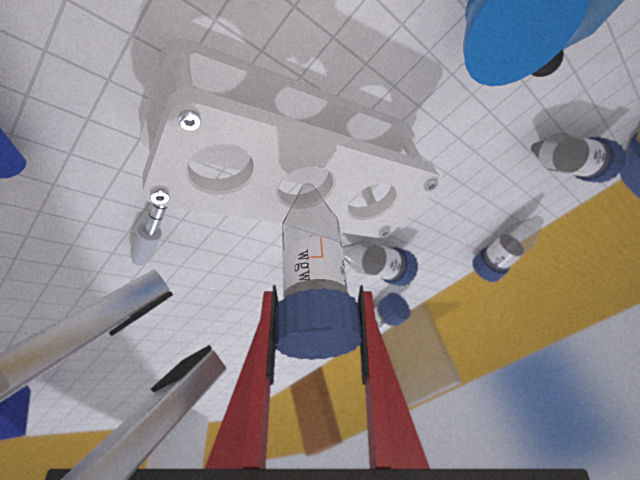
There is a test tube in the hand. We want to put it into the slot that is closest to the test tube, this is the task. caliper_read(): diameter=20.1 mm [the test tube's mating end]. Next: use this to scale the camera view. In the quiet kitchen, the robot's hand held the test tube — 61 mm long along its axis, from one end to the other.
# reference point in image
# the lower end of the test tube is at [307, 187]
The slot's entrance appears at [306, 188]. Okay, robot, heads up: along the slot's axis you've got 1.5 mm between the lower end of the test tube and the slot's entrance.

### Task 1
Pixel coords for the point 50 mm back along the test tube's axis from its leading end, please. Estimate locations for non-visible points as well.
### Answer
[316, 309]
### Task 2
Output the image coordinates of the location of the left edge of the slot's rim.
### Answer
[279, 197]
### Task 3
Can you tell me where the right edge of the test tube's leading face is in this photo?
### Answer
[314, 186]
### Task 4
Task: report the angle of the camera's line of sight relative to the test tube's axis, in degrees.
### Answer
48°
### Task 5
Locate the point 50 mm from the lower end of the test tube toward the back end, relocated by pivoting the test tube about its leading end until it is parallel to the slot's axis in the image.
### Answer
[348, 305]
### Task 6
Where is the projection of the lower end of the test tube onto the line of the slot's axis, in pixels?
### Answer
[307, 191]
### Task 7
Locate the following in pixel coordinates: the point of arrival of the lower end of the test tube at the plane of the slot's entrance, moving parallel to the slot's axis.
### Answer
[306, 184]
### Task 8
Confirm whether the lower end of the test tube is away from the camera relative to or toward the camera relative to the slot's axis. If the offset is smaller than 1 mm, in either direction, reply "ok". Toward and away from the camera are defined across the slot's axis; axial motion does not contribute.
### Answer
Toward
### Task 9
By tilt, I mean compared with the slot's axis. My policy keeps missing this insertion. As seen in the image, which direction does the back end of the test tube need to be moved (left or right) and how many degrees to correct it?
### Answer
Right, 11 degrees
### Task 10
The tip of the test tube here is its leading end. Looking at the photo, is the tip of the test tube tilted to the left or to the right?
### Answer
To the right.
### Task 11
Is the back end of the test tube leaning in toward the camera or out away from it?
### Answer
toward
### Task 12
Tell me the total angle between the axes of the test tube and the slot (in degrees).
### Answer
11°
